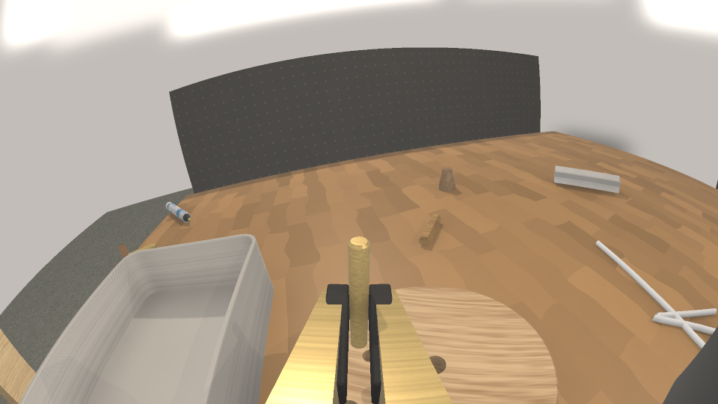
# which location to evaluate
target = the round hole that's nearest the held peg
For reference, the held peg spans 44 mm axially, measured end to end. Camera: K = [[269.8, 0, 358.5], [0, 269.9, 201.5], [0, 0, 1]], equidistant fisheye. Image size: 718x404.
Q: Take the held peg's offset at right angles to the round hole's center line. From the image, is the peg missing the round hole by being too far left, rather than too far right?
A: Yes
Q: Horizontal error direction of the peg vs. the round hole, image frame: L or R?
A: L
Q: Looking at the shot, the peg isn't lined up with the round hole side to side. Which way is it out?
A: Left
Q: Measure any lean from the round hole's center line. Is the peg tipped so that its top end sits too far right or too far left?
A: right
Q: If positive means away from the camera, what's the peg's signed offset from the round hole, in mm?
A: -3 mm
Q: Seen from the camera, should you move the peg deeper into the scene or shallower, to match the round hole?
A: Deeper
